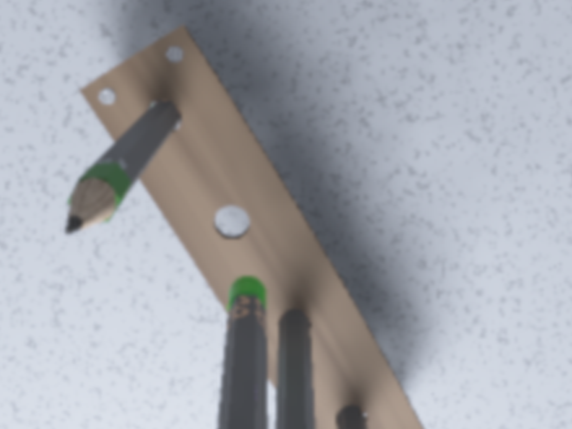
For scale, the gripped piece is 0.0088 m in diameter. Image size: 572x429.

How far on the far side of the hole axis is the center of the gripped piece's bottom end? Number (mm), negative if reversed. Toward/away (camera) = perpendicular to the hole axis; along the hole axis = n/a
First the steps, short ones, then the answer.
Leading end at x=247, y=291, hole at x=231, y=222
Gap along the axis ≈ 27.0 mm
Pushed straight in, it lands at x=251, y=258
Its miss has a component of 32.0 px to the far side
Scale that way ≈ 3.61 px/mm
Offset = 32.0 / 3.61 = 8.9 mm
Answer: 8.9
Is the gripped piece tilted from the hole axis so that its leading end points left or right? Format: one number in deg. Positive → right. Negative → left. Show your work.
Leading end at x=247, y=291
50 mm back along its center line: x=244, y=373
If it were straight, that would be at x=236, y=375
The difference has a component of 7.2 px right
At about 5.26 px/mm, that's 7.2 / 5.26 = 1.4 mm
Its tail end leans asin(1.4 / 50) = 2° that way, so its leading end points left
Answer: -2
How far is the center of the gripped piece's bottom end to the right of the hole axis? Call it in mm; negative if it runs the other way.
6.8
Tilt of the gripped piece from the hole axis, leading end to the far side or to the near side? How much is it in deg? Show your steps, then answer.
If it were straight, the gripped piece would be seen about 19° from end-on
It's seen about 18° from end-on
Its tail end leans 19 - 18 = 1° to the near side, so its leading end points to the far side
Answer: far side, 1 degree
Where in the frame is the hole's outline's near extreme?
x=234, y=206
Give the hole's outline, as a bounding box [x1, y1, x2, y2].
[214, 206, 249, 239]
